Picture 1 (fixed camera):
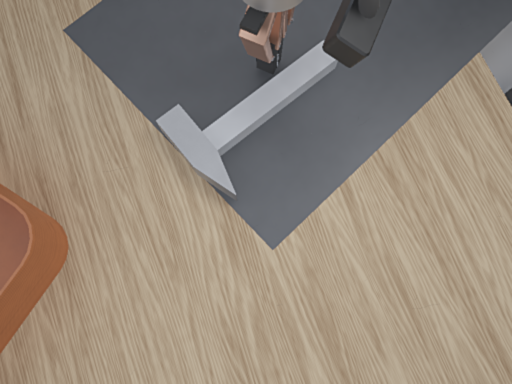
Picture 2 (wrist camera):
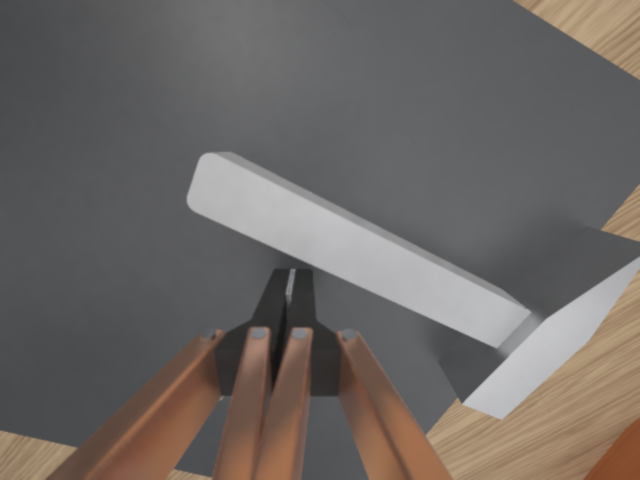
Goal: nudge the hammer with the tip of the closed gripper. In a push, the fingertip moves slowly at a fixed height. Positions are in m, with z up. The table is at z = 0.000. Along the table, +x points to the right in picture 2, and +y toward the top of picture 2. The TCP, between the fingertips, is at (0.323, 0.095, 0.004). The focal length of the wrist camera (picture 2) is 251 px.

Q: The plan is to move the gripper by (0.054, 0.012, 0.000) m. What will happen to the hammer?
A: It slides, and turns clockwise by about 20° (seen from above).

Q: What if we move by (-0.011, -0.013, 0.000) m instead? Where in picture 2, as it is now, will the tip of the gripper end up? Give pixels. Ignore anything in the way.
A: (273, 307)

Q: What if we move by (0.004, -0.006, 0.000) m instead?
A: (300, 296)
